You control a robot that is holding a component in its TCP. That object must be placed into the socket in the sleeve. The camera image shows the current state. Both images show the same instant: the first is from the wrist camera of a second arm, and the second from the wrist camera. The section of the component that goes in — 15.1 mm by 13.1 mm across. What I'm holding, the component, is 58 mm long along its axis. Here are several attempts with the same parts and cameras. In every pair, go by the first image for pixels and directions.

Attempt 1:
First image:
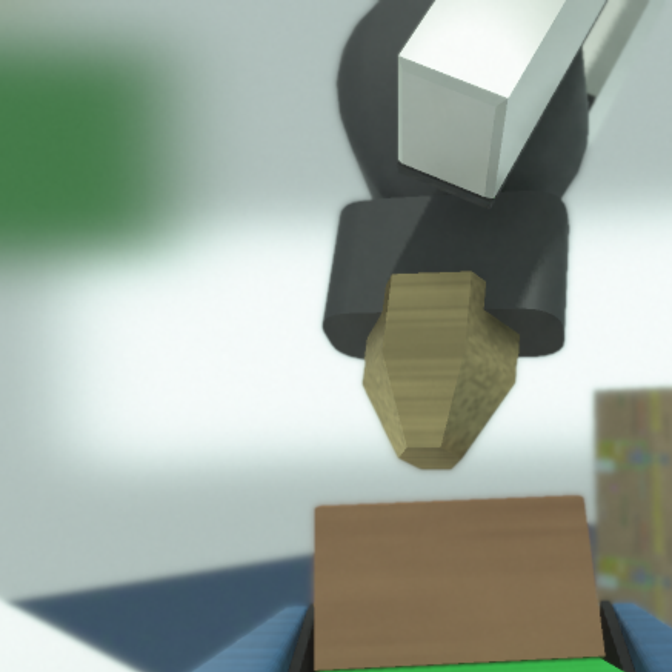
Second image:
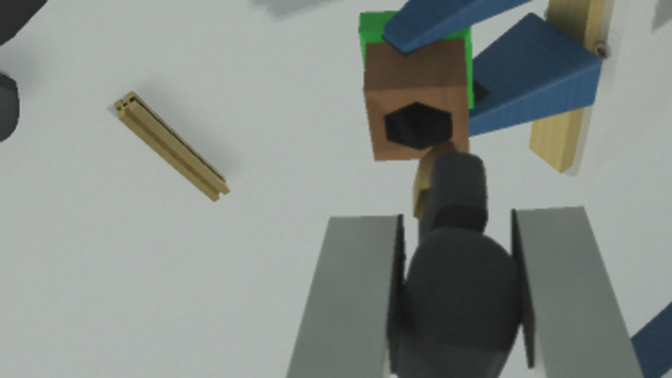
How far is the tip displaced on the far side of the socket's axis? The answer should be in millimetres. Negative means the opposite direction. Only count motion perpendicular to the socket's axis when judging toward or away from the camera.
-5.9

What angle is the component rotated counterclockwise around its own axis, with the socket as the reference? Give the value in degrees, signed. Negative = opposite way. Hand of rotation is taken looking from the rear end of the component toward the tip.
-14

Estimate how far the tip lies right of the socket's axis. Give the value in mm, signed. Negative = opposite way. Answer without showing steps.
-0.9

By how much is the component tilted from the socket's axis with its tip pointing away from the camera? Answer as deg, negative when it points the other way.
0

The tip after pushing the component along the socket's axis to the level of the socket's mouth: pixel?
[433, 516]

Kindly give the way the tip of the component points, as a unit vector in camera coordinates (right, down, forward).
[-0.09, 0.90, -0.42]

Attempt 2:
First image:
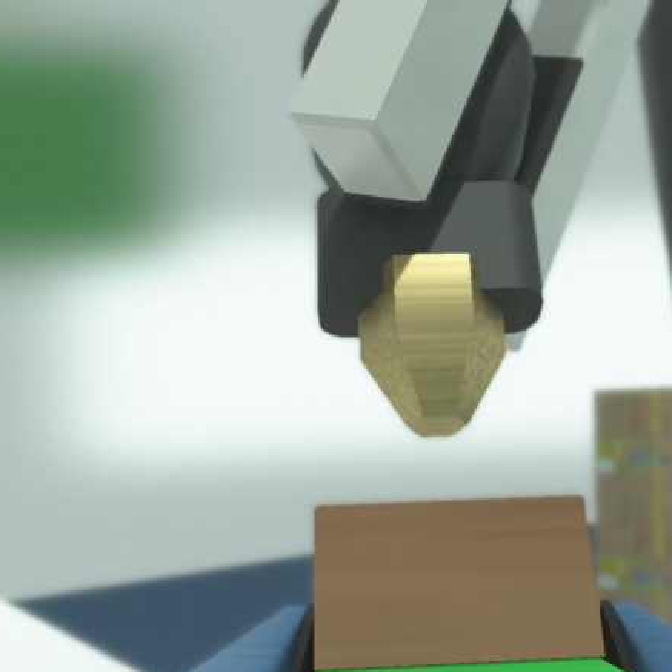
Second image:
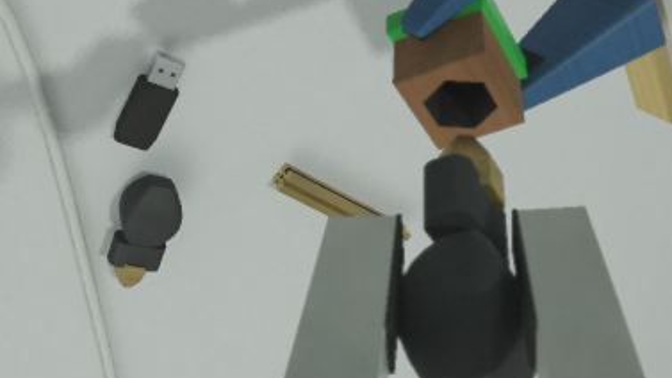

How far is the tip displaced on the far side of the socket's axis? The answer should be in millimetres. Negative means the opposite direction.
-0.3

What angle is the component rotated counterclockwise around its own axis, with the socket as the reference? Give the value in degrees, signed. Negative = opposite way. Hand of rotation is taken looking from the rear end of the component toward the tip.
0

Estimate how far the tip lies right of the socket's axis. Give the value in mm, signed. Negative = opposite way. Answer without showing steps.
0.0

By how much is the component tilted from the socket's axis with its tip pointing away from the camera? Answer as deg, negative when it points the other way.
0

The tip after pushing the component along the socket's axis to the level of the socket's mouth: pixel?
[444, 535]

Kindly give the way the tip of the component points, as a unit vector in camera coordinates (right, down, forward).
[0.05, 0.90, -0.42]

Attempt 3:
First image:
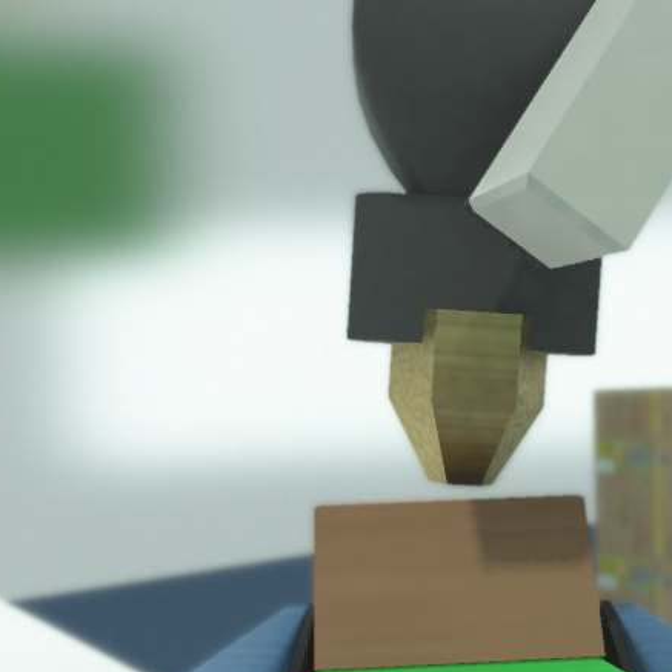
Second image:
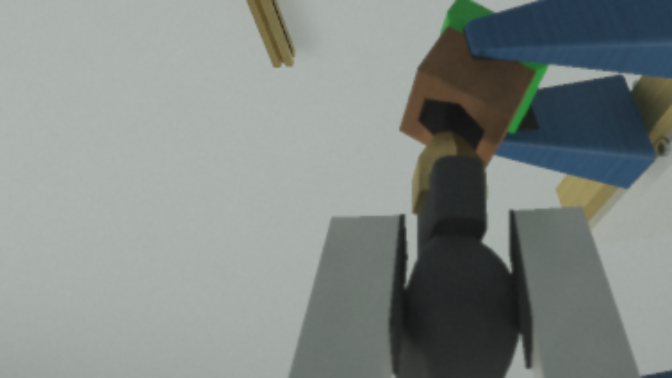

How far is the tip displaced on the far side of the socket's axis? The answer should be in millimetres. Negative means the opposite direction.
-1.1

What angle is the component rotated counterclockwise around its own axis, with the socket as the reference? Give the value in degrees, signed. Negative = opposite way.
2

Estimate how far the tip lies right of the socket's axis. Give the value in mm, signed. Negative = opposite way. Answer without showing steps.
1.9

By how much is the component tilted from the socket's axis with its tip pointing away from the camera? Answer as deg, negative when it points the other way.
27

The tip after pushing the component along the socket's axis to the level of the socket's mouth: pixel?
[464, 531]

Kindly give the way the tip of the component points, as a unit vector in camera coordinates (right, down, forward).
[-0.07, 1.00, 0.03]

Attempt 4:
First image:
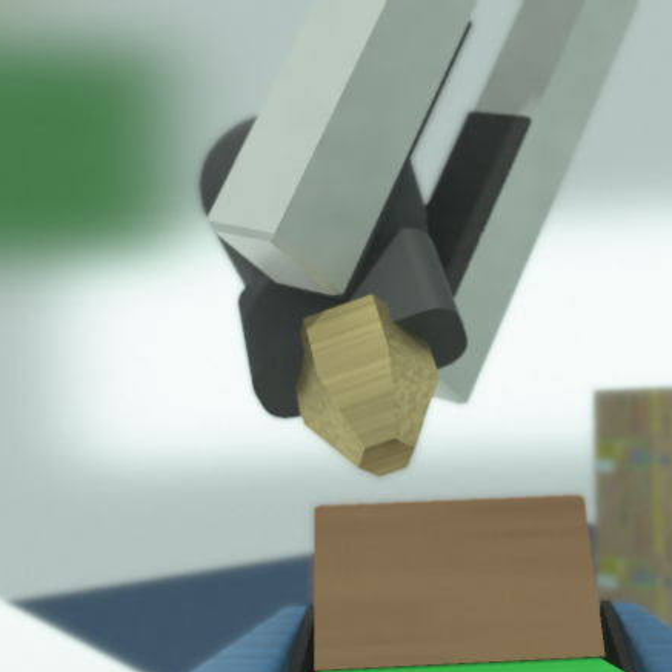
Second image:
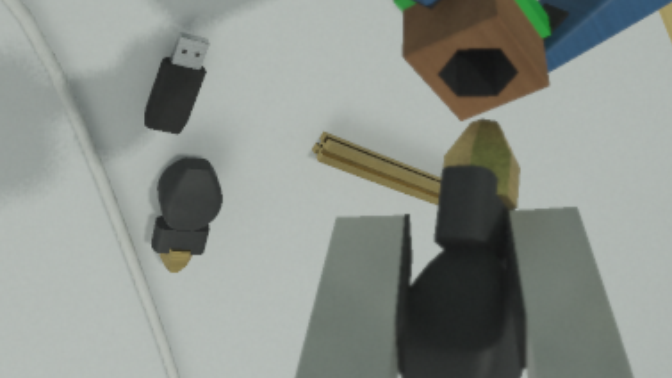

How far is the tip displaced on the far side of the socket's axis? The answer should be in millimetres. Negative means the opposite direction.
1.4

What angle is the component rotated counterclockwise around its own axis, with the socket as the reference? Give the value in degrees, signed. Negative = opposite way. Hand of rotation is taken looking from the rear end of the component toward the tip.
-13

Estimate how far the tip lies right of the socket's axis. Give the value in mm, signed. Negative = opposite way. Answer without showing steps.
-5.2

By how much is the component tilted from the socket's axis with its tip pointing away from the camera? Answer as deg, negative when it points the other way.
-15

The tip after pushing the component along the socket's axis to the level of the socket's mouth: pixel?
[390, 544]

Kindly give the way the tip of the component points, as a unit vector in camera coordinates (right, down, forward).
[0.24, 0.74, -0.62]

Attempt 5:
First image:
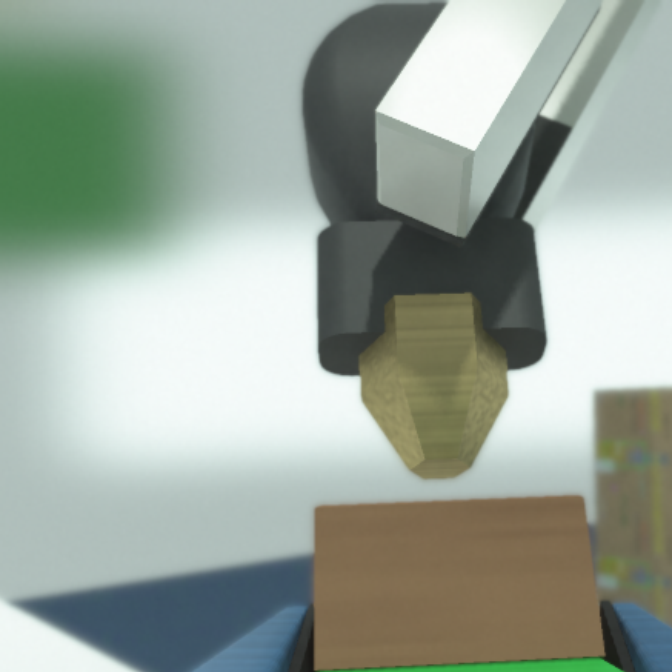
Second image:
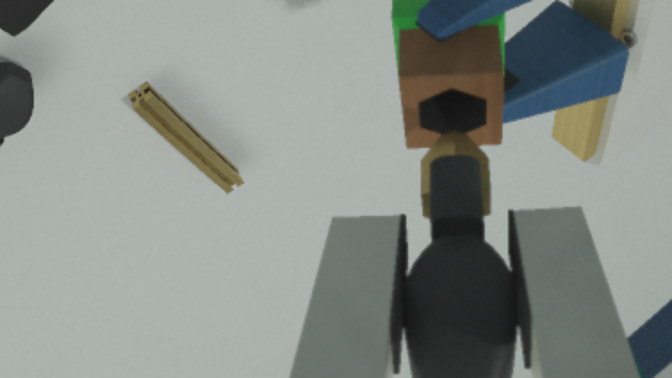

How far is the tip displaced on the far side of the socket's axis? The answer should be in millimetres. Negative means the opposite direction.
0.0

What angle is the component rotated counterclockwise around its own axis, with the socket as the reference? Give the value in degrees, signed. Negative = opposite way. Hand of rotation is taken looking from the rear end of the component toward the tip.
0

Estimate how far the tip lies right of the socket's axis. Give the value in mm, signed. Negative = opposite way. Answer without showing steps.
0.0

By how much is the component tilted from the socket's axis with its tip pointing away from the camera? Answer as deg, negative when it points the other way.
0

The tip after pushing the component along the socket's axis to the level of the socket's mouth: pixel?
[444, 536]

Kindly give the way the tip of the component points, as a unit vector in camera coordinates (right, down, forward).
[0.05, 0.90, -0.42]

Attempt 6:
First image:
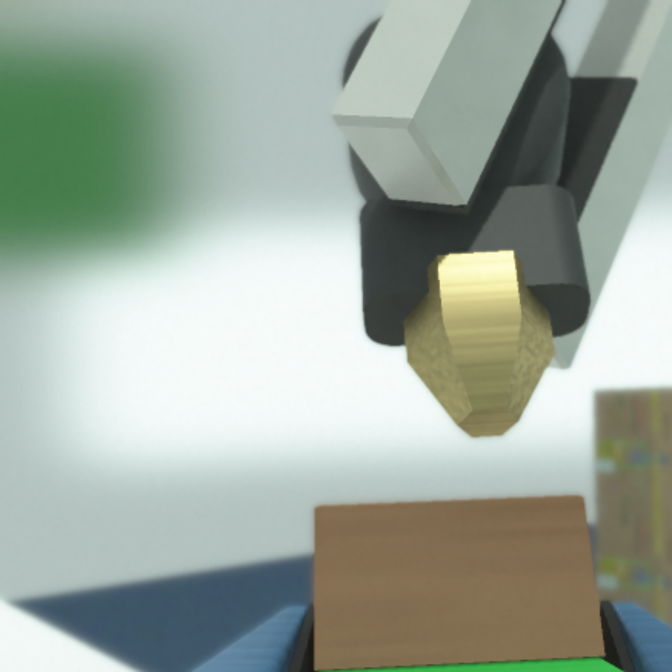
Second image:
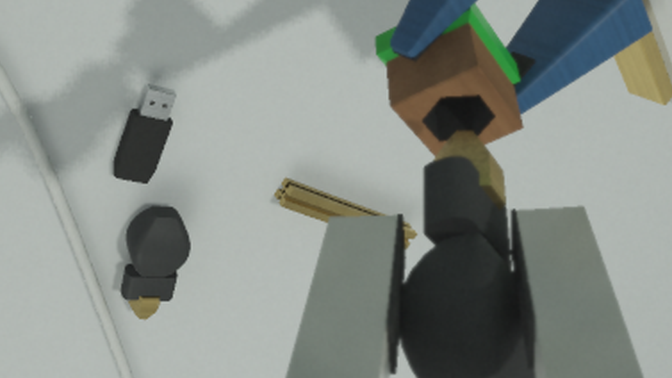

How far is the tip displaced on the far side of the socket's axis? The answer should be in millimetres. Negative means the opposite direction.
-1.7

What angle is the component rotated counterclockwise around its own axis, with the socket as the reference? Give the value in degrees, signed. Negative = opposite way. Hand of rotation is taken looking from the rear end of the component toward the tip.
-2

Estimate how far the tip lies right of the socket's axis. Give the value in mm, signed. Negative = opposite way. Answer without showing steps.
5.0

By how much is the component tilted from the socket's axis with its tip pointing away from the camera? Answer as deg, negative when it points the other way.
-5

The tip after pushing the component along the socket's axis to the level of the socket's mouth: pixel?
[496, 526]

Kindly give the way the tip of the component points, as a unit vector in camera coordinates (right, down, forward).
[0.06, 0.86, -0.51]
